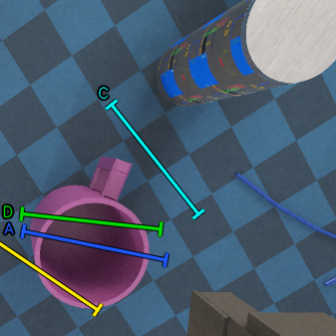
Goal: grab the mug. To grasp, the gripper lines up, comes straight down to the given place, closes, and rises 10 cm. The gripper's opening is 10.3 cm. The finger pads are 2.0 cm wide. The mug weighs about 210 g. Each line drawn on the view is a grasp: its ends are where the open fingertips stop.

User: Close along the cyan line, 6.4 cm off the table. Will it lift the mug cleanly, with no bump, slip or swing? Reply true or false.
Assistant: false
